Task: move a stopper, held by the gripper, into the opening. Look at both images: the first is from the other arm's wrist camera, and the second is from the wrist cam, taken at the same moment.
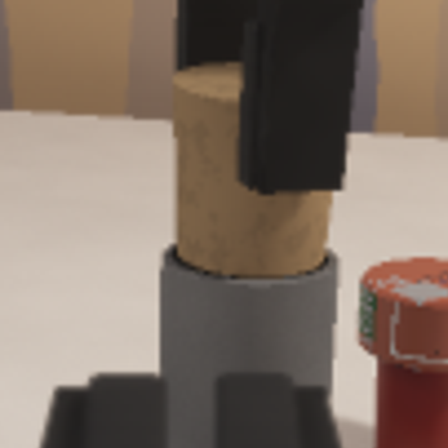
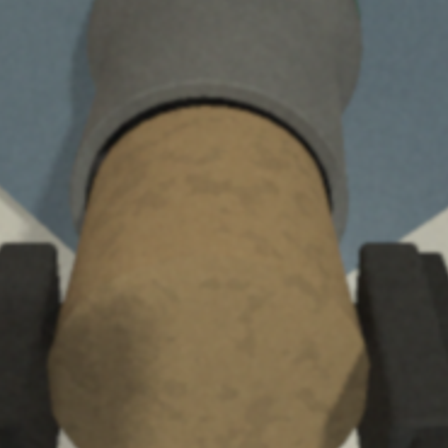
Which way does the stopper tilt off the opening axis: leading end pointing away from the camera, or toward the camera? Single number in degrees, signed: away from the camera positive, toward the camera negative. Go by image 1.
3
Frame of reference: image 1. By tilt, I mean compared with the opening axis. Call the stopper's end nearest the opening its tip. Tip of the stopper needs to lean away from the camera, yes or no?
No
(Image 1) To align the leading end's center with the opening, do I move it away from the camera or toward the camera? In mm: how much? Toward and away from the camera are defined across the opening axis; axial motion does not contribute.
0 mm
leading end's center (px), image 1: (250, 251)
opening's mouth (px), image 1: (250, 256)
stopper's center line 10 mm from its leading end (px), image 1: (253, 199)
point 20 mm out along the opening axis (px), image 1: (254, 150)
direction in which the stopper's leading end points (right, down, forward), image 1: [-0.03, 0.90, 0.44]
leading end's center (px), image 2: (208, 211)
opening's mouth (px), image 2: (208, 207)
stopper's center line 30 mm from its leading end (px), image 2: (208, 377)
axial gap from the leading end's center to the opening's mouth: 1 mm
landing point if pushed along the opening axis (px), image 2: (208, 207)
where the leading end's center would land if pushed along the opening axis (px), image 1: (250, 256)
